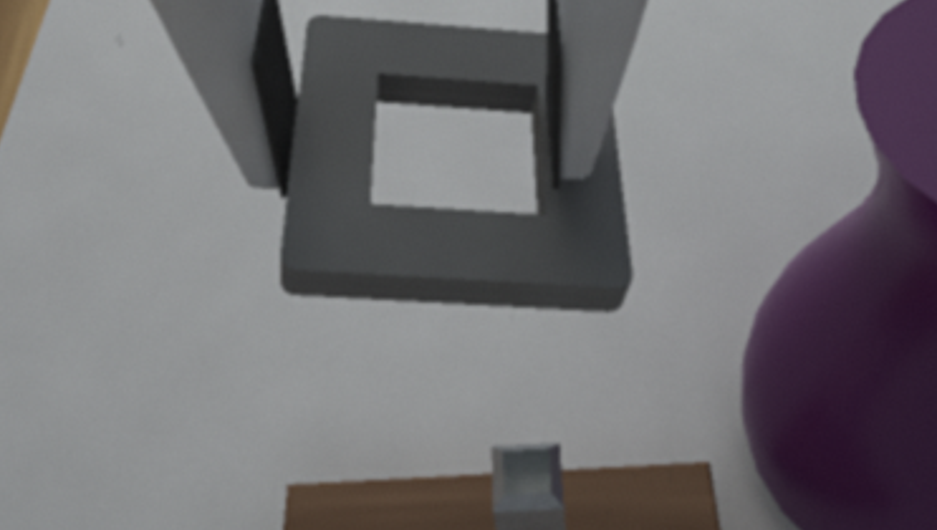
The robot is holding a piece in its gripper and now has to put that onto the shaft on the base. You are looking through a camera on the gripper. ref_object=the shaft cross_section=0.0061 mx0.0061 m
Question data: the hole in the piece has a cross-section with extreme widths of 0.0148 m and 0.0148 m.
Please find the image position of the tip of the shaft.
(526,471)
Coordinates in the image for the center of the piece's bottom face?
(453,169)
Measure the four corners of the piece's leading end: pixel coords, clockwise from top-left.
(306,43), (596,66), (624,315), (278,296)
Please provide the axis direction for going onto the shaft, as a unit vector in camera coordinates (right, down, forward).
[0.07, 0.68, 0.73]
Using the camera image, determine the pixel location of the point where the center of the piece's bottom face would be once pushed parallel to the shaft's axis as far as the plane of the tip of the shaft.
(467,264)
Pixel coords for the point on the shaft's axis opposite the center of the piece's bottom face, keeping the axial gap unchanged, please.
(517,384)
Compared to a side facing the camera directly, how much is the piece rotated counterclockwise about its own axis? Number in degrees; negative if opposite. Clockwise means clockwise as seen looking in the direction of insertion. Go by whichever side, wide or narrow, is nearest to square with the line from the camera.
8
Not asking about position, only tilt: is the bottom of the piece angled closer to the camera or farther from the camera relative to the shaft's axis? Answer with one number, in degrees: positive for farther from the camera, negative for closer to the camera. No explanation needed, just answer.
2
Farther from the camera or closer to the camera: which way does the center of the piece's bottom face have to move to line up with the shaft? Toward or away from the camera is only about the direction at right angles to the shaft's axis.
closer
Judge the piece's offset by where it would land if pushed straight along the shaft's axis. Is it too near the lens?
No
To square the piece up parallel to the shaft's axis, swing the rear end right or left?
left
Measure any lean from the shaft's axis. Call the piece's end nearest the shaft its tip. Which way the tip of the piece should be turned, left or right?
It should be turned to the right.
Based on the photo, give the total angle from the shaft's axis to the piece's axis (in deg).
12°
